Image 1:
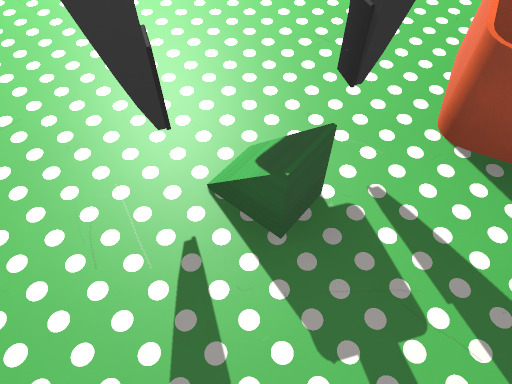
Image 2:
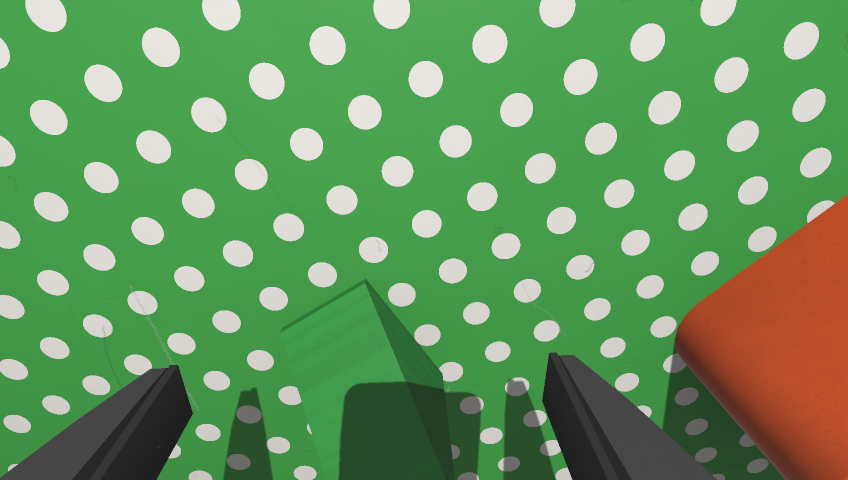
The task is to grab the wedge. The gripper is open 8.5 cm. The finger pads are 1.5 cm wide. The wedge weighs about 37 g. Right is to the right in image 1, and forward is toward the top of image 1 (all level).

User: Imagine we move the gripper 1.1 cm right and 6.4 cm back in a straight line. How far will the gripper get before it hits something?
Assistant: All the way
